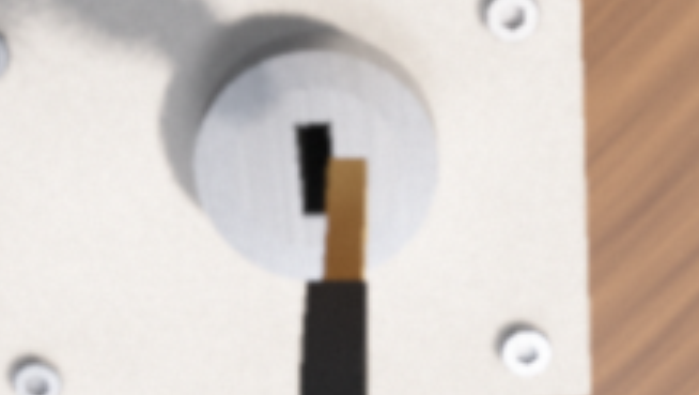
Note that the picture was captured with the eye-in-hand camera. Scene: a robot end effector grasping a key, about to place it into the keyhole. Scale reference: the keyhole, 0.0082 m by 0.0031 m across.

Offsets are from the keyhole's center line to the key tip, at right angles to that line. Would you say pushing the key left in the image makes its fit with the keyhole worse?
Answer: No
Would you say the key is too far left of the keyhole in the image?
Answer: No
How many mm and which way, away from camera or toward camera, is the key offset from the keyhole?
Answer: 3 mm toward the camera.
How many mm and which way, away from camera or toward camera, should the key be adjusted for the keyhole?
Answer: 3 mm away from the camera.
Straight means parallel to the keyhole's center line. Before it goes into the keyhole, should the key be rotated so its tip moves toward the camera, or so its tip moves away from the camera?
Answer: It should be rotated so its tip moves away from the camera.
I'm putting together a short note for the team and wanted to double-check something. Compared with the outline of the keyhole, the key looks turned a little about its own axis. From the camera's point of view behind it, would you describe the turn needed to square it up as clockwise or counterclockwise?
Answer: Counterclockwise
